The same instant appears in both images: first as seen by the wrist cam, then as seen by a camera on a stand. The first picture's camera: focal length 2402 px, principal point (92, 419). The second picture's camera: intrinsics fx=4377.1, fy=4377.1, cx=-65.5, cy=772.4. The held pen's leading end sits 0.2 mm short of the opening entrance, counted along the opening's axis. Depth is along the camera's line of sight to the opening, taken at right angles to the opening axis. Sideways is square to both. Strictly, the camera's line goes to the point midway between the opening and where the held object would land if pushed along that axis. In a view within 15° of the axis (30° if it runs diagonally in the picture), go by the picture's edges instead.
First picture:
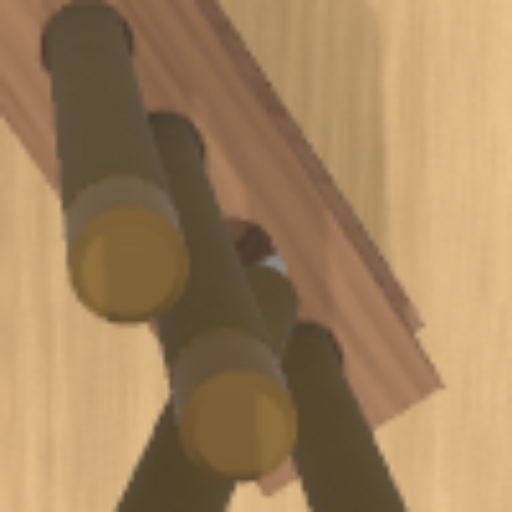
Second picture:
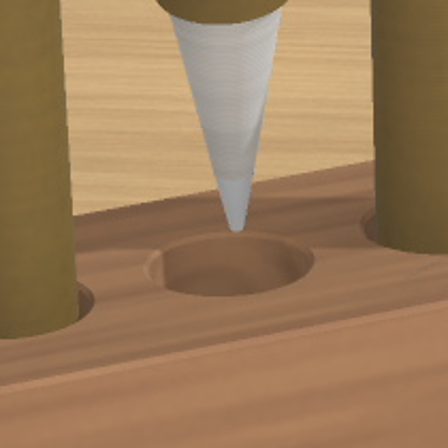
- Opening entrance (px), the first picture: (230, 262)
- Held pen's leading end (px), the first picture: (277, 256)
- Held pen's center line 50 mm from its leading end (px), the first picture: (214, 409)
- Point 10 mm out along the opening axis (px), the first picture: (238, 285)
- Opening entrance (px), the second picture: (229, 263)
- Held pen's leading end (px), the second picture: (236, 227)
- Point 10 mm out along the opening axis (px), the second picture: (222, 108)
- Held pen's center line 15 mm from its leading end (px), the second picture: (226, 20)
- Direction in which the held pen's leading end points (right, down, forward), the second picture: [0.09, 0.75, 0.66]
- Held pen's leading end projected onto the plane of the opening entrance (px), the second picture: (236, 231)
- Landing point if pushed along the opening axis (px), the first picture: (277, 255)

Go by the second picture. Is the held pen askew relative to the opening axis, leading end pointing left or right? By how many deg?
Right, 1°

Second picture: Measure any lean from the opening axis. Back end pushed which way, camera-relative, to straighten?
Away from the camera.

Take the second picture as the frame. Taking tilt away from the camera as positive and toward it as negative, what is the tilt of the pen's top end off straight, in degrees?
-13°

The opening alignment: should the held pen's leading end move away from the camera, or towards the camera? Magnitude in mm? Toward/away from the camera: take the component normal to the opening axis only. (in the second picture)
Towards, 5.2 mm

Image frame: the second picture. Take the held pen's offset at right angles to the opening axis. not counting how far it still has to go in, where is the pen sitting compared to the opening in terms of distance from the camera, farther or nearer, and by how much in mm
farther, 5.2 mm
